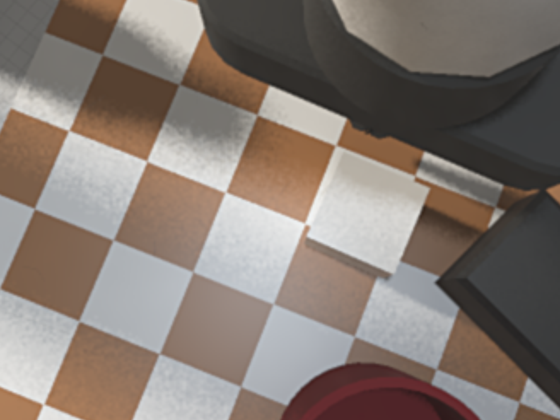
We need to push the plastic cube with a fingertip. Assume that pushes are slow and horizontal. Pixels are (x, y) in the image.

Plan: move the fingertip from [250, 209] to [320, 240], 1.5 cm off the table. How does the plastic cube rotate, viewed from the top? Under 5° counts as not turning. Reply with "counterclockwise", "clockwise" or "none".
counterclockwise
